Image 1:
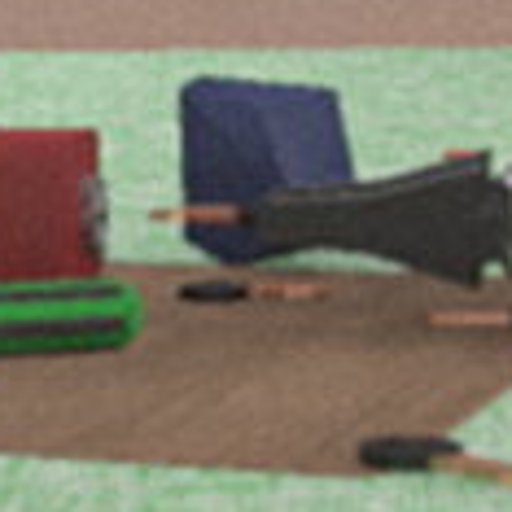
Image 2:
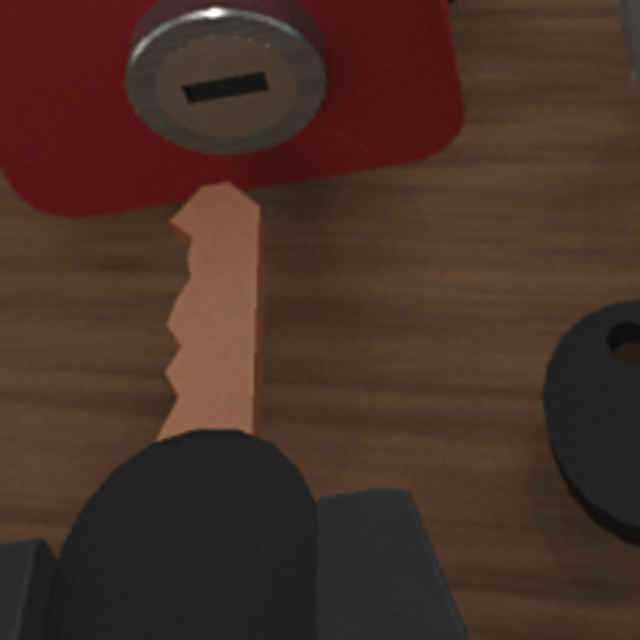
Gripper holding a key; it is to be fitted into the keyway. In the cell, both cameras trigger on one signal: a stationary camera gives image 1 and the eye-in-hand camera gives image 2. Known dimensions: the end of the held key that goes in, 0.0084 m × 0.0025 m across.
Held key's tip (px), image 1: (150, 215)
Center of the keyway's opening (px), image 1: (102, 215)
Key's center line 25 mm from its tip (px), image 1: (248, 215)
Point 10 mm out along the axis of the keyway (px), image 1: (140, 215)
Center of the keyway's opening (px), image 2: (226, 87)
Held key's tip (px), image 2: (219, 193)
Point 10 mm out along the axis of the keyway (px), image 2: (220, 171)
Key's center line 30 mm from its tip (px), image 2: (193, 573)
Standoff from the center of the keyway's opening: 12.4 mm
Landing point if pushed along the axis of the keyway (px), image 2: (226, 86)
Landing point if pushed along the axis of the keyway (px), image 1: (102, 215)
